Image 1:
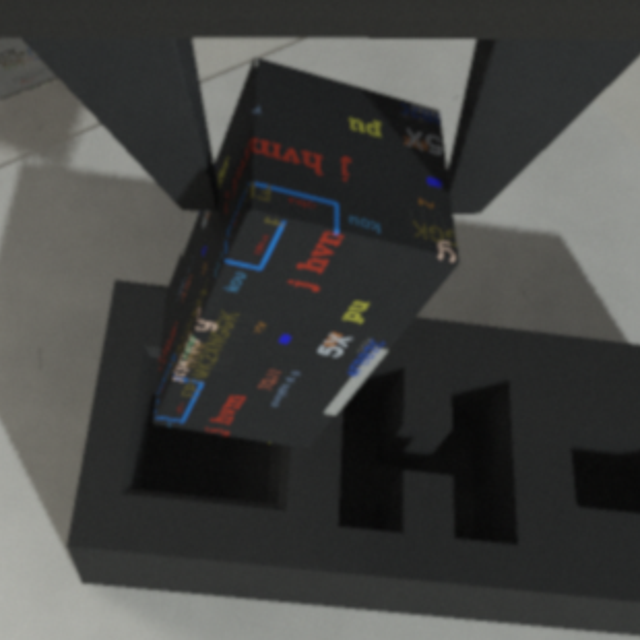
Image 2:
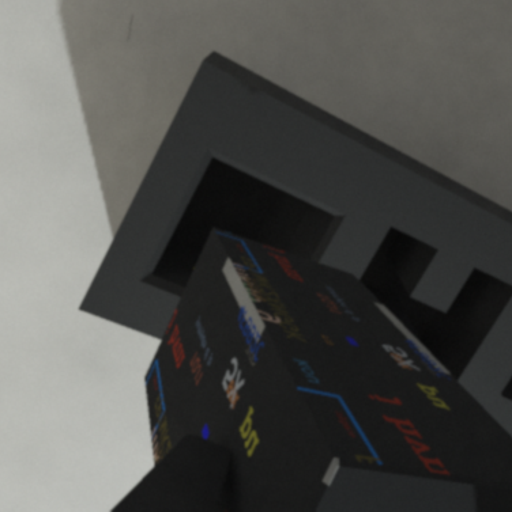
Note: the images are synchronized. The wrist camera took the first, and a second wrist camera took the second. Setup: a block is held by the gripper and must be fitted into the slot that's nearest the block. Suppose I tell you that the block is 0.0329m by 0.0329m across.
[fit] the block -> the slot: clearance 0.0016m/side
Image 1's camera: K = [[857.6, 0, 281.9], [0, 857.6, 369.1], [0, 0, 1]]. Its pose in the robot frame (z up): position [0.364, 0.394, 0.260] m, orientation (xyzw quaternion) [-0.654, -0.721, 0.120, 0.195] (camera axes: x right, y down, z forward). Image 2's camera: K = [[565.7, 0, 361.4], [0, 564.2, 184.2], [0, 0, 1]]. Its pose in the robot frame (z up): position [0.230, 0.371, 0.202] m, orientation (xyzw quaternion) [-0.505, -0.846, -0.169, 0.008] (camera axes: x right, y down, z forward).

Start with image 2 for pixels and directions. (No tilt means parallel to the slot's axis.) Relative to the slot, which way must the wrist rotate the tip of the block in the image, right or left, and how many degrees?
Right, 13 degrees

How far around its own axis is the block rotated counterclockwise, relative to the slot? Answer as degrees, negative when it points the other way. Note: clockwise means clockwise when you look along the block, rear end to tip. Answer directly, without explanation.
+2

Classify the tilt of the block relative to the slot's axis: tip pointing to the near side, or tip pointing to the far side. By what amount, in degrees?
far side, 1°

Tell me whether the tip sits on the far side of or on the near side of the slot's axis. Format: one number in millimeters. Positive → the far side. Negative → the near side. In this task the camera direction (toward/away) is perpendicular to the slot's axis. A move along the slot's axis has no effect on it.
+2

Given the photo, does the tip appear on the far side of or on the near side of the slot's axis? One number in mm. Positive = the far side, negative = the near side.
+2
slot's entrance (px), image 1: x=212, y=425
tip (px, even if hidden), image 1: x=235, y=369
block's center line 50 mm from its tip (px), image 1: x=317, y=220
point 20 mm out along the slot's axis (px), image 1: x=217, y=393
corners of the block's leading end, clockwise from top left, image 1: x=167, y=294, x=304, y=322, x=305, y=447, x=155, y=422
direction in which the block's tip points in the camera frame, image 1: [-0.32, 0.50, 0.81]
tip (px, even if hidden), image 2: x=254, y=321
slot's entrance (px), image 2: x=244, y=247
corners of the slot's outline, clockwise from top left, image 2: x=212, y=158, x=336, y=217, x=274, y=326, x=150, y=277
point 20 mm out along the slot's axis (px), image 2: x=243, y=280
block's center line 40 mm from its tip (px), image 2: x=317, y=450
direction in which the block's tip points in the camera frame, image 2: [-0.40, -0.26, 0.88]
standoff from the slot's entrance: 36 mm
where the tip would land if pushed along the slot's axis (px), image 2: x=253, y=254
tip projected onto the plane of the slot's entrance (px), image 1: x=224, y=430

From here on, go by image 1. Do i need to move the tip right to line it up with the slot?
no

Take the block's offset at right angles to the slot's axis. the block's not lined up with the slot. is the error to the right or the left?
to the right
